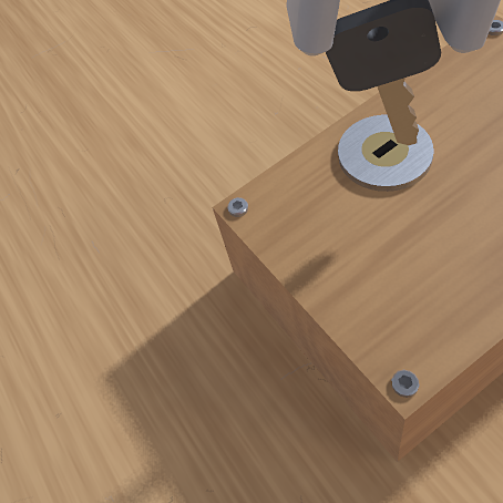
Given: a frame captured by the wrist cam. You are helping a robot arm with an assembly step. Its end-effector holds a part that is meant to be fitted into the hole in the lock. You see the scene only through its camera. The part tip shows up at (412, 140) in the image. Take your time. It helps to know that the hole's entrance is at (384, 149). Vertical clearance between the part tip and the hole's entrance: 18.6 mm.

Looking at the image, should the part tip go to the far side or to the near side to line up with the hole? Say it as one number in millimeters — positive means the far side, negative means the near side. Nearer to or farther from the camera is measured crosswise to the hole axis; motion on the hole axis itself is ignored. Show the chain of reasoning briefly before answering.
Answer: Bottom at (412, 140), hole at (384, 149)
Gap along the axis ≈ 18.6 mm
Pushed straight in, it lands at (407, 184)
Its miss has a component of 33.7 px to the near side
Scale that way ≈ 2.87 px/mm
Offset = 33.7 / 2.87 = 11.7 mm
Answer: 11.7

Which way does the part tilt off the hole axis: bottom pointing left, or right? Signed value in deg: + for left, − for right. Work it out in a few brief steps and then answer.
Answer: Bottom at (412, 140)
30 mm back along its center line: (390, 73)
If it were straight, that would be at (421, 49)
The difference has a component of 28.8 px left
At about 5.02 px/mm, that's 28.8 / 5.02 = 5.7 mm
Its upper end leans asin(5.7 / 30) = 11° that way, so its bottom points right
Answer: -11

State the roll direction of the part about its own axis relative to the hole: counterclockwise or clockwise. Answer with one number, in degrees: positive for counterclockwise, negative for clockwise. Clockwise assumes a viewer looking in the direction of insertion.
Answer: -33

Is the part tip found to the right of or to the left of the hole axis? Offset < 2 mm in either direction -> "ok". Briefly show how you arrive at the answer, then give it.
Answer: Bottom at (412, 140), hole at (384, 149)
Gap along the axis ≈ 18.6 mm
Pushed straight in, it lands at (407, 184)
Its miss has a component of 25.2 px right
Scale that way ≈ 3.79 px/mm
Offset = 25.2 / 3.79 = 6.6 mm
Answer: right

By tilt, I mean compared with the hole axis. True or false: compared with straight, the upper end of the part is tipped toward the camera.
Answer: True

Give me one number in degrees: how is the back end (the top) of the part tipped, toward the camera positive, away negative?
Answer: +11°
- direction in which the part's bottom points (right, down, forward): [0.44, 0.43, 0.79]
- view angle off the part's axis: 30°
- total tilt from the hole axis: 16°
